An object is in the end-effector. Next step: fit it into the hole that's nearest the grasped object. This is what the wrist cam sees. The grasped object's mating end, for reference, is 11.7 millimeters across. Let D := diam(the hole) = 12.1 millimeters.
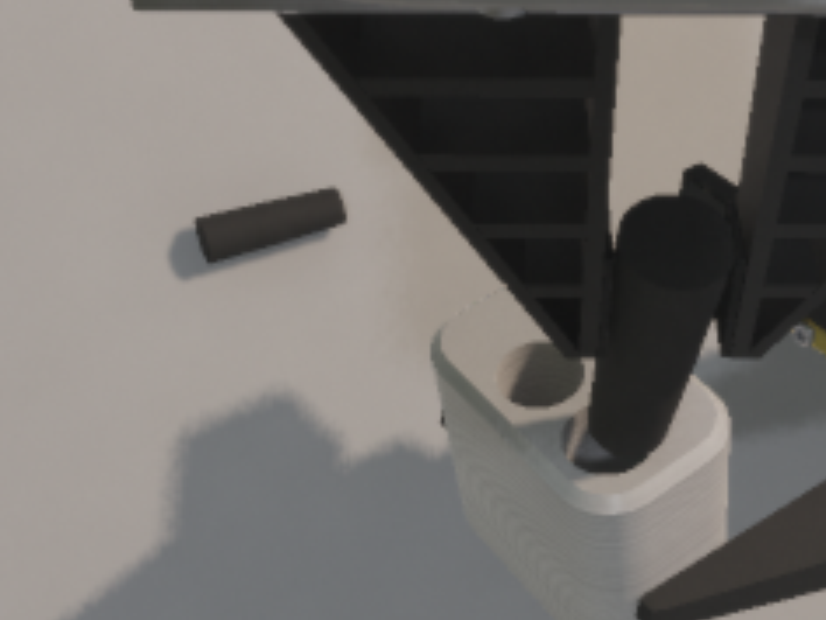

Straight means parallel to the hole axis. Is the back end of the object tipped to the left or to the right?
right
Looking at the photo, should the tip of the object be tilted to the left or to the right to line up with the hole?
To the right.
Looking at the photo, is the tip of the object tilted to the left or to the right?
To the left.
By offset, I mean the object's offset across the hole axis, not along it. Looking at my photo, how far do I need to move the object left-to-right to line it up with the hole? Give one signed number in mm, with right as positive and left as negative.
-3 mm
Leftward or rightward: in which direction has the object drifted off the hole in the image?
Rightward
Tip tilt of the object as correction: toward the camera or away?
As correction, the tip should be tilted 10° toward the camera.
